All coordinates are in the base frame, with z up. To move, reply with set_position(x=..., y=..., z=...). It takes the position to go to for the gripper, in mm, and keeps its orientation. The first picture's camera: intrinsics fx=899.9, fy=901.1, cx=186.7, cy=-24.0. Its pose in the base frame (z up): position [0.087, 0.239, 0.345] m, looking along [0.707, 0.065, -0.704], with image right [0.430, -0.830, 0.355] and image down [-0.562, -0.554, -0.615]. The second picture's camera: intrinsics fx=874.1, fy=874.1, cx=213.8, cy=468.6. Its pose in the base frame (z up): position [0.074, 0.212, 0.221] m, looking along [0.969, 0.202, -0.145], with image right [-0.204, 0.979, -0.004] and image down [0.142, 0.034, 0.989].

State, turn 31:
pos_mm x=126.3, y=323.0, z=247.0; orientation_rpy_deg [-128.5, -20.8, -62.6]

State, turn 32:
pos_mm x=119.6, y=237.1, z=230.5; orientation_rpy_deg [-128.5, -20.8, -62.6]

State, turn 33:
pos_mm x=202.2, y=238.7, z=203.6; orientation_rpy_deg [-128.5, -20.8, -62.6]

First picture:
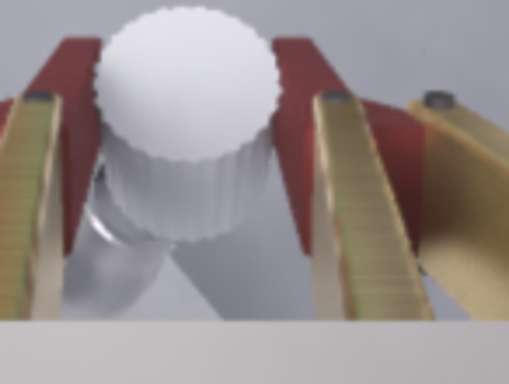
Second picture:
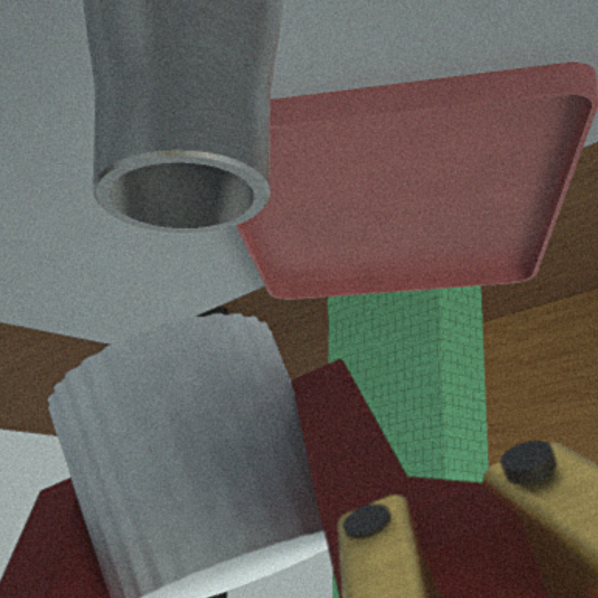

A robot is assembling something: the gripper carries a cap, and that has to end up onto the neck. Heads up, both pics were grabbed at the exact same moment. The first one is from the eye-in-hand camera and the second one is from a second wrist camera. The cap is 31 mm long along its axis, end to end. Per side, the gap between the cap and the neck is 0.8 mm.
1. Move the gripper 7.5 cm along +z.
set_position(x=202.2, y=238.7, z=278.6)

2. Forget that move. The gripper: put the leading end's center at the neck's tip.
set_position(x=209.8, y=242.7, z=172.4)

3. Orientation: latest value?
[-128.5, -20.8, -62.6]
